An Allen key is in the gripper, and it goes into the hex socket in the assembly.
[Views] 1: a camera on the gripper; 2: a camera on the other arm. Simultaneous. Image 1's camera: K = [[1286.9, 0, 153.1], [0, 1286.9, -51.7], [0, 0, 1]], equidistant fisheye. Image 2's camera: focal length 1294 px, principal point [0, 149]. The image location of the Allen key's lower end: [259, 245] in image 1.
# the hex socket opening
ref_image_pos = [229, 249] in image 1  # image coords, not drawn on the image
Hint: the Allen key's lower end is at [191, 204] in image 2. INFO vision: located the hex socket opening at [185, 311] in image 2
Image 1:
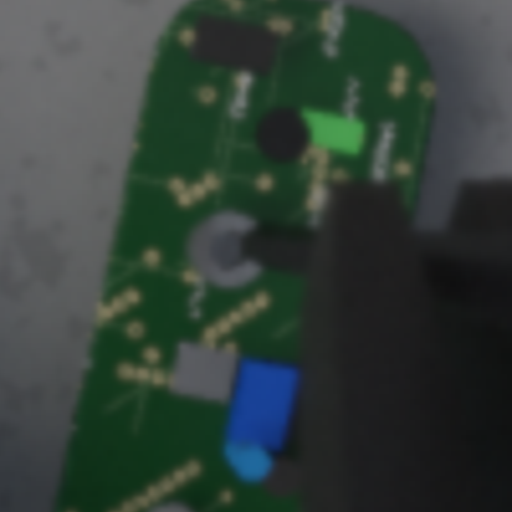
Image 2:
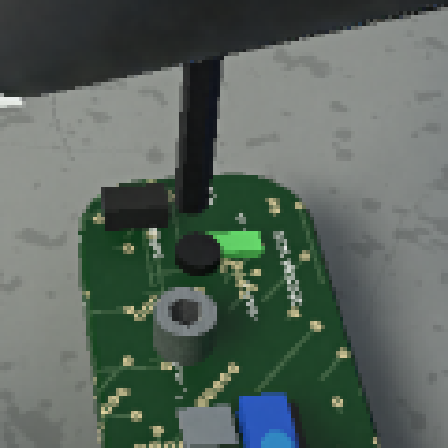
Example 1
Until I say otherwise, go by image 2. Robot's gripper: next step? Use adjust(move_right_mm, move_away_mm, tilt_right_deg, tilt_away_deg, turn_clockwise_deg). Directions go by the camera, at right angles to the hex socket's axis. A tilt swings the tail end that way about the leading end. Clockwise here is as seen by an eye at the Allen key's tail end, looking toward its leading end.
adjust(0.3, -0.9, 0, 0, 12)
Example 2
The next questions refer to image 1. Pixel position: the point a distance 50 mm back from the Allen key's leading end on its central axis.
[424, 269]
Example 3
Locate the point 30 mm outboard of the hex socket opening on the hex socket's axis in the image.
[284, 261]
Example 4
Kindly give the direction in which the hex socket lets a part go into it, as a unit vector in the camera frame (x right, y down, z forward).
[-0.09, 0.20, 0.98]
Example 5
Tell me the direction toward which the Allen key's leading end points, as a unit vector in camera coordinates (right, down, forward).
[-0.09, 0.20, 0.98]
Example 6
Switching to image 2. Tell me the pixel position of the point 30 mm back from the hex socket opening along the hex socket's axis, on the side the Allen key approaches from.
[200, 130]
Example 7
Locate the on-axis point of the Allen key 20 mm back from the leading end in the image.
[202, 68]
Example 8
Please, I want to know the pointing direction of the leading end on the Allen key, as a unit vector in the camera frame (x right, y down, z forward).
[0.05, 0.72, 0.69]
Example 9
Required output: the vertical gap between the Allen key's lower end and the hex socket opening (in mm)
18 mm
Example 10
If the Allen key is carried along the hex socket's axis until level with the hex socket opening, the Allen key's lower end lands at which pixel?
[183, 305]
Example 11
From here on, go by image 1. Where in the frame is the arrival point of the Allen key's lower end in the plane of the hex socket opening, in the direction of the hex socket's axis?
[230, 240]
